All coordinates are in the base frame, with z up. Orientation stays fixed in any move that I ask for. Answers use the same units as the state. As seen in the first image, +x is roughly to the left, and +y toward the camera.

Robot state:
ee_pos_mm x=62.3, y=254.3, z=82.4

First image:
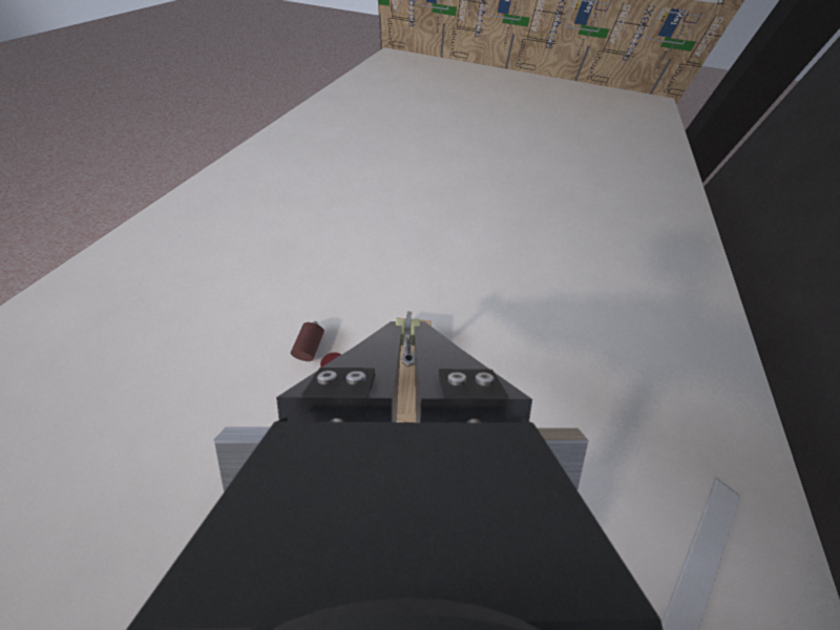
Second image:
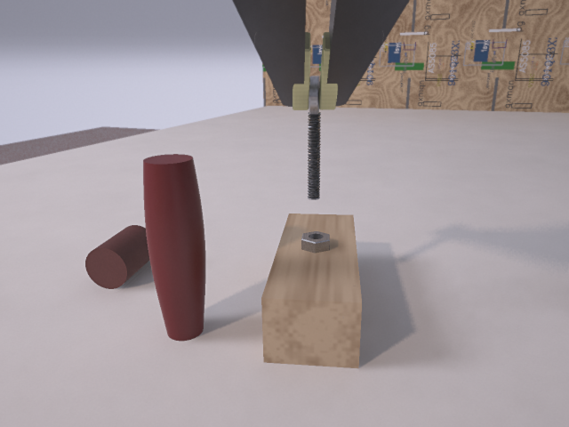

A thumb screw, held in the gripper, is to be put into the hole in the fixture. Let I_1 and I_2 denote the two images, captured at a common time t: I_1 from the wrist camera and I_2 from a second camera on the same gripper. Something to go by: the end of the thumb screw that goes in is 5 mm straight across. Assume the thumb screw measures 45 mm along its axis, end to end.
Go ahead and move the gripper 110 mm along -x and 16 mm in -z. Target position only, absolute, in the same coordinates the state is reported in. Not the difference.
x=-47.7, y=254.3, z=66.4
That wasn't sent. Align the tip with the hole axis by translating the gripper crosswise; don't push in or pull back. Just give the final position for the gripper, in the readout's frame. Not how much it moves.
x=61.4, y=250.3, z=82.4
